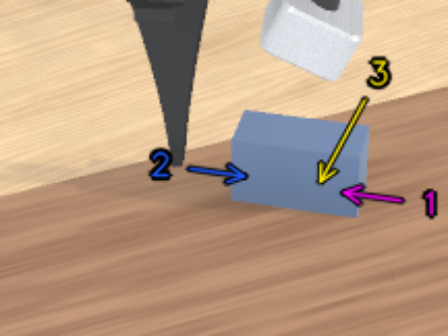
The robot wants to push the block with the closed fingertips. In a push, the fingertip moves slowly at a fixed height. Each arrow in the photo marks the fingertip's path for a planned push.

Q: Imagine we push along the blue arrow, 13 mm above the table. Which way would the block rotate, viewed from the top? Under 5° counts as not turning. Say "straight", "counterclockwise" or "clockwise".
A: counterclockwise
